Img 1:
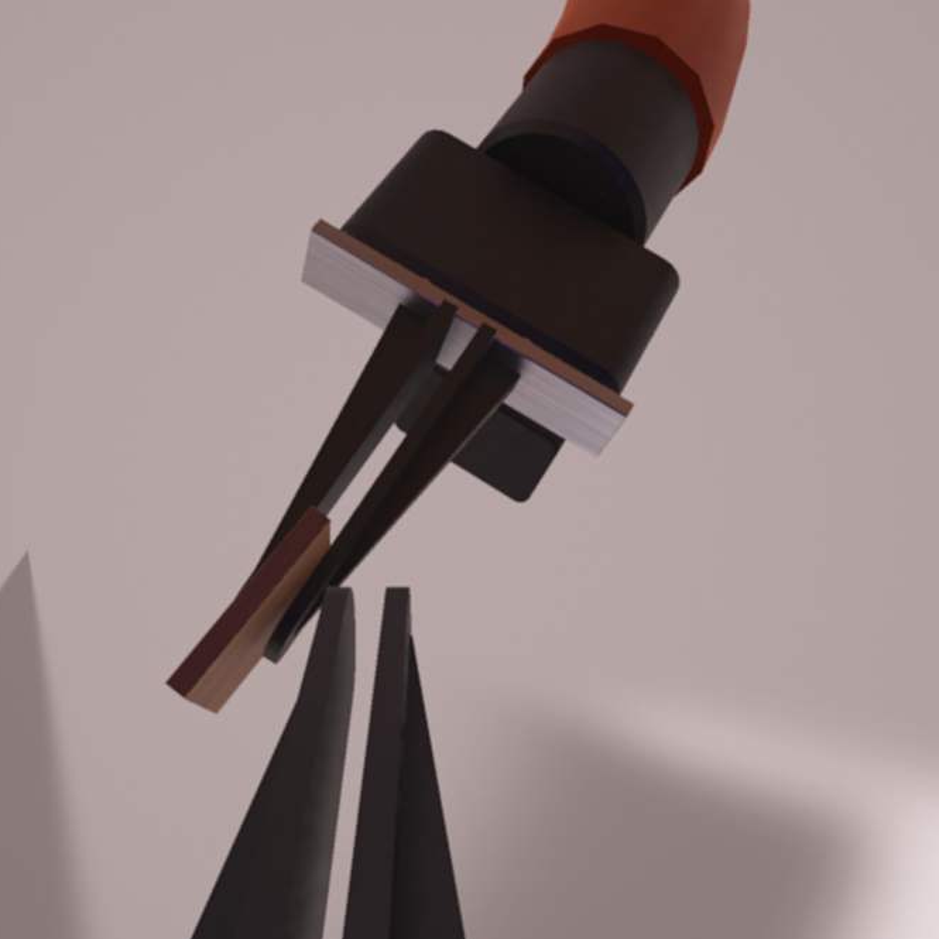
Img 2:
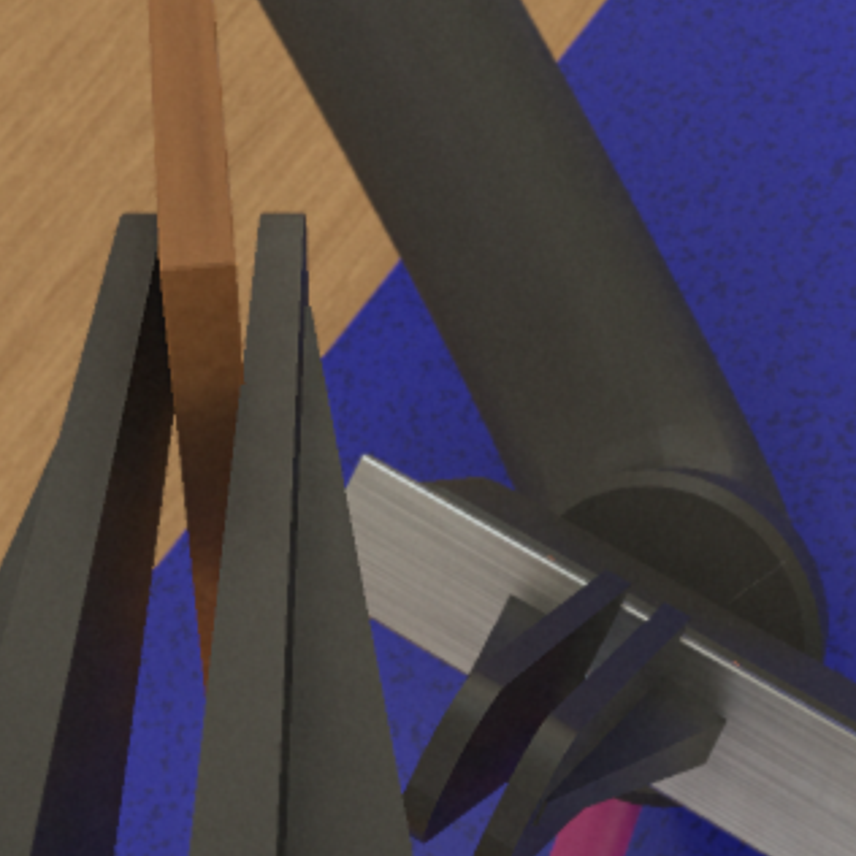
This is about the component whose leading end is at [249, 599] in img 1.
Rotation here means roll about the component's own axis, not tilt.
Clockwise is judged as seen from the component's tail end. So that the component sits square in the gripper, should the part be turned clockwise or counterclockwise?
Clockwise
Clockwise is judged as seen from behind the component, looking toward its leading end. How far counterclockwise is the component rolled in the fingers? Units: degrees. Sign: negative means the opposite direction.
6.3
